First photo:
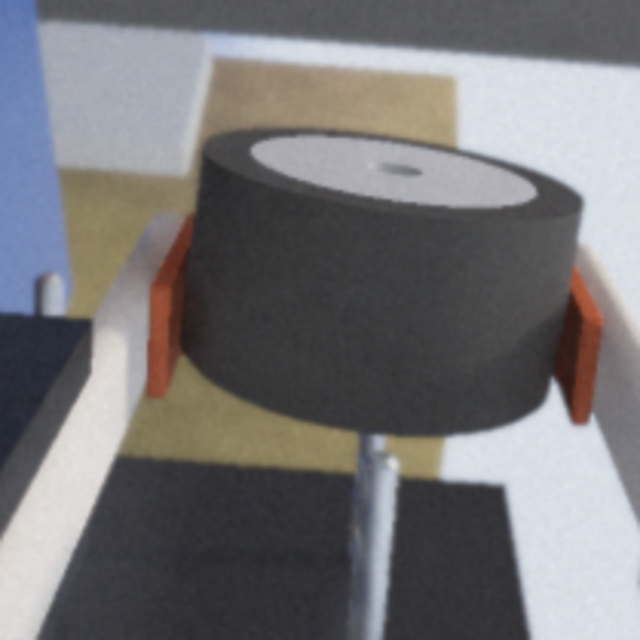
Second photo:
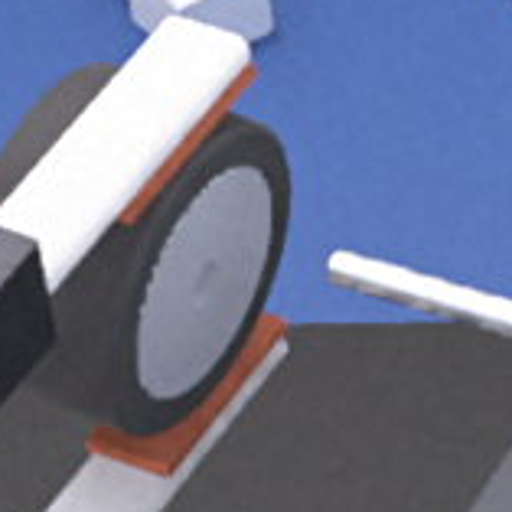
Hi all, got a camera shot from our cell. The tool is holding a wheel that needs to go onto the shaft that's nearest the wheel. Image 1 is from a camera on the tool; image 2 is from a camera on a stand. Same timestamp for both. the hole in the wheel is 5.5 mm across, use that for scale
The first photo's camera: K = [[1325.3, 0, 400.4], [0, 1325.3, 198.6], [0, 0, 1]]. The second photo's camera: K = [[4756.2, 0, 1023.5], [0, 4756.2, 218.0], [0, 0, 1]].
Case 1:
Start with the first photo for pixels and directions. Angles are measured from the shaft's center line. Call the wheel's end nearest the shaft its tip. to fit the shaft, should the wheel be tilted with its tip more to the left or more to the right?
right
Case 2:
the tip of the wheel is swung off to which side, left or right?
left
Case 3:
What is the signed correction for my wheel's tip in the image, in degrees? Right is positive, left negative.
4°
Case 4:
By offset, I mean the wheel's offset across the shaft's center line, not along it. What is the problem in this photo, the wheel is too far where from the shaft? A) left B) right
A
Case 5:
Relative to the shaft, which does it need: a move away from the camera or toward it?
away
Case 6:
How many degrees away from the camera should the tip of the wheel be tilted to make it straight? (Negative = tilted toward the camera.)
4°
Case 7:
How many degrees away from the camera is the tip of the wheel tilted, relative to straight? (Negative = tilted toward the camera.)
-4°
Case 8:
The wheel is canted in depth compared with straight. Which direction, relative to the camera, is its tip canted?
Toward the camera
